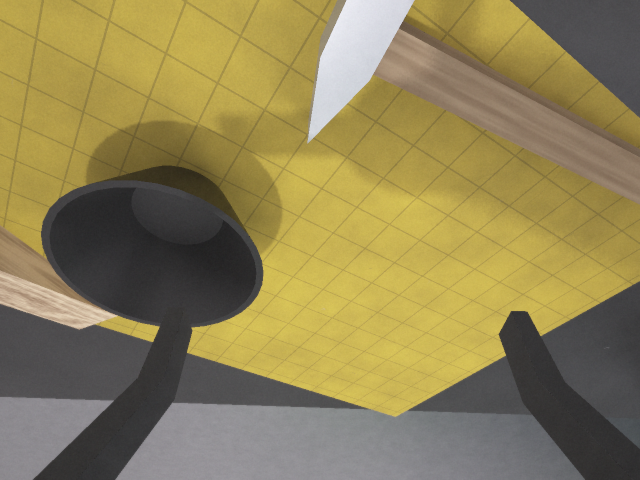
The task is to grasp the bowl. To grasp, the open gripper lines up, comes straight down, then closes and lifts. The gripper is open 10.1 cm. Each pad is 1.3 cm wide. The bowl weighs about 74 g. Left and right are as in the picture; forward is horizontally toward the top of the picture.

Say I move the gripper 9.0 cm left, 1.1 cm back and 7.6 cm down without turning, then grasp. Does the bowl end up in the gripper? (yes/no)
yes

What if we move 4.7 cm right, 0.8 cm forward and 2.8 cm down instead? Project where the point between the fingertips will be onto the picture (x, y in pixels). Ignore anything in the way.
[478, 243]

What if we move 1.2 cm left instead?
[310, 321]

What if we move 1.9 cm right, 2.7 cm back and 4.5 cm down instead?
[382, 273]

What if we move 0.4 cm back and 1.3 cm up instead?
[348, 364]
